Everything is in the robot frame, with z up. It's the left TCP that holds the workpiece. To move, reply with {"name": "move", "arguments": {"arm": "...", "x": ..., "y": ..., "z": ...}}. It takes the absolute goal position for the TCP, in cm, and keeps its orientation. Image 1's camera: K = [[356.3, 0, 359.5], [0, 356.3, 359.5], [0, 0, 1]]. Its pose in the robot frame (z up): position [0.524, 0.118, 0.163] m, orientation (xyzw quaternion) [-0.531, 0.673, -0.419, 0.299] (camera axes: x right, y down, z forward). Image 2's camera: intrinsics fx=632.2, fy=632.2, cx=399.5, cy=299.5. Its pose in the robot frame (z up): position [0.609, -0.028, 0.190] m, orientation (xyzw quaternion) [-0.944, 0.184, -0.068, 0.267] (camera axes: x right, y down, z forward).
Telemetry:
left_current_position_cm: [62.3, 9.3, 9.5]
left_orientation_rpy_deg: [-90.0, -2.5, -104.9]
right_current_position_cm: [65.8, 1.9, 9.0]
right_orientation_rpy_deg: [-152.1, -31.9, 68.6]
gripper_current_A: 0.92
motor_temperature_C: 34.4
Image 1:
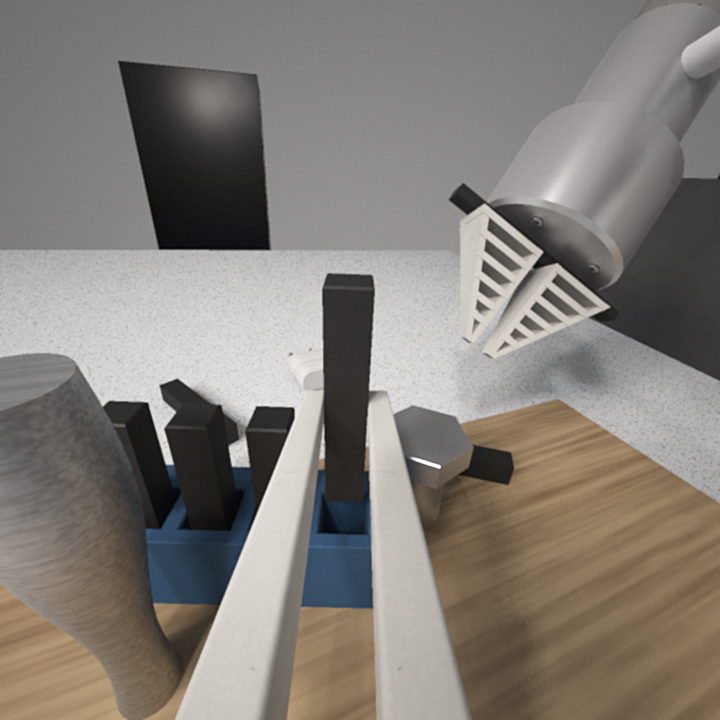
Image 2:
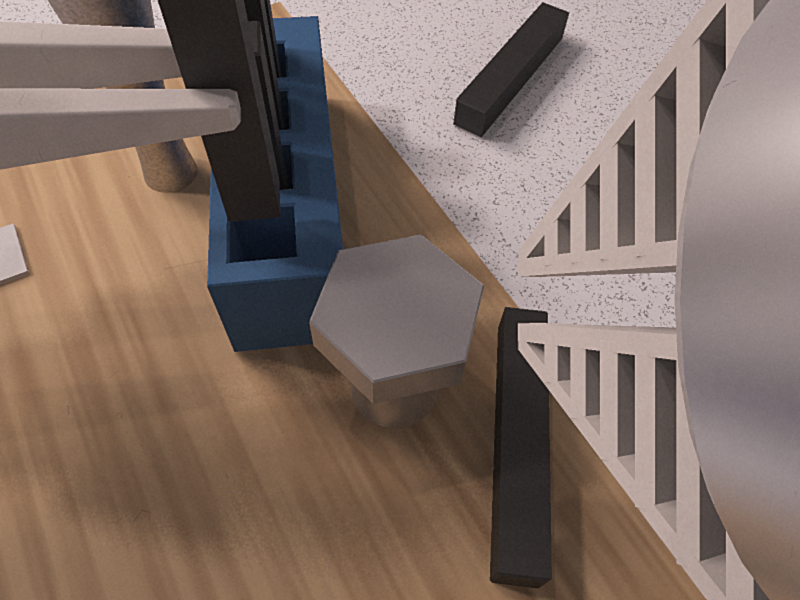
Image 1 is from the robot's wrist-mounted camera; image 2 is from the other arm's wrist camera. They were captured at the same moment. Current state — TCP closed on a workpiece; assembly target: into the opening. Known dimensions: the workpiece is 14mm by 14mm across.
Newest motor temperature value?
34.4 C
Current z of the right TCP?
9.0
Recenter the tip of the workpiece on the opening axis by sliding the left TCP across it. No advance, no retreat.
{"name": "move", "arguments": {"arm": "left", "x": 62.3, "y": 9.3, "z": 9.5}}
